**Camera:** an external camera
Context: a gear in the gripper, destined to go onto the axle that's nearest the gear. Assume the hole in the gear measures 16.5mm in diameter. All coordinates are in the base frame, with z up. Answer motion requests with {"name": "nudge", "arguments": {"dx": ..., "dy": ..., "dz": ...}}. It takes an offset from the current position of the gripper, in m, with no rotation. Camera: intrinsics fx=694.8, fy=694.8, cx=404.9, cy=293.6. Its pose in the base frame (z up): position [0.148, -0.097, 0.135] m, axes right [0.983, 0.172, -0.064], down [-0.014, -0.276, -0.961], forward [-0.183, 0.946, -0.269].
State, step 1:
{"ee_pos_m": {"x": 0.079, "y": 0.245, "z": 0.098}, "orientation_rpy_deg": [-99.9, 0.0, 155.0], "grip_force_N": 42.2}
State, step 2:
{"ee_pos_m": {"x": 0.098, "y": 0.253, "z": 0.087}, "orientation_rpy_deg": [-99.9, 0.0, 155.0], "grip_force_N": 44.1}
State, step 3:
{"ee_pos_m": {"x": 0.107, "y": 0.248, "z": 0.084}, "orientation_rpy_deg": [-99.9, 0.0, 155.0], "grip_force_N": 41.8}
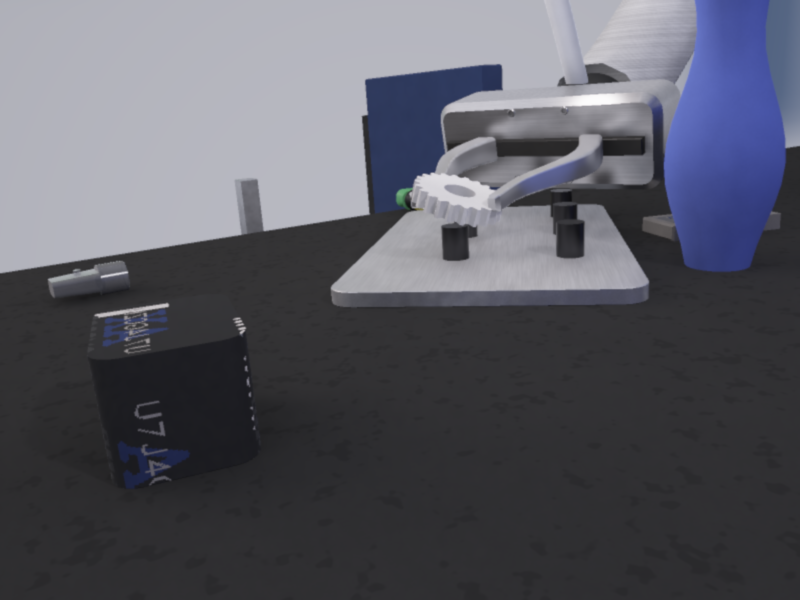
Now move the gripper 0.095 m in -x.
{"name": "nudge", "arguments": {"dx": -0.095, "dy": 0.000, "dz": 0.000}}
